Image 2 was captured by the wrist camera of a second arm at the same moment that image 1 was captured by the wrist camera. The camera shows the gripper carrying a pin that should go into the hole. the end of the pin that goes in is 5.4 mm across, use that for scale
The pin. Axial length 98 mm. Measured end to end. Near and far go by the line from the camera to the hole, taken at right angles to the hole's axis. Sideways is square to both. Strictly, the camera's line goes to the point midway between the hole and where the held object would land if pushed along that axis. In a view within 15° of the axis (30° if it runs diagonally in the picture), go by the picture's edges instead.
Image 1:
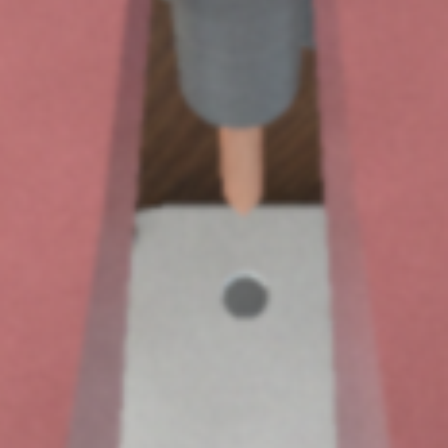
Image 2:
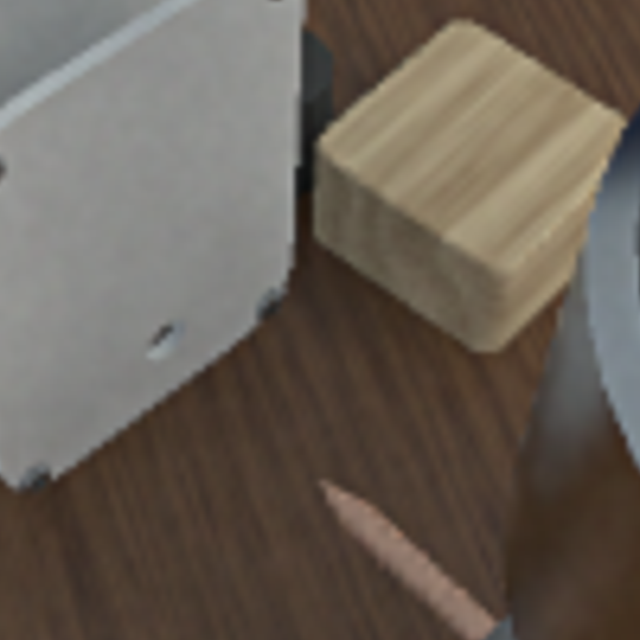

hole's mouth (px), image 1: (245, 294)
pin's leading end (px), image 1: (243, 213)
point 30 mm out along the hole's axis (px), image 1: (243, 223)
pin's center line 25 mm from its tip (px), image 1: (241, 130)
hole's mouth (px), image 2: (167, 340)
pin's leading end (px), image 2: (319, 481)
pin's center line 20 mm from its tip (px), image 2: (411, 567)
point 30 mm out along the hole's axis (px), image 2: (294, 460)
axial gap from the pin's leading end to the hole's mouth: 35.8 mm
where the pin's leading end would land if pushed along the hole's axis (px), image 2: (166, 337)
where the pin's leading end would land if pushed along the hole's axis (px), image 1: (246, 300)

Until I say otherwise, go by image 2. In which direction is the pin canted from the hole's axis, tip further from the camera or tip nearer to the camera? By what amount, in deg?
0°
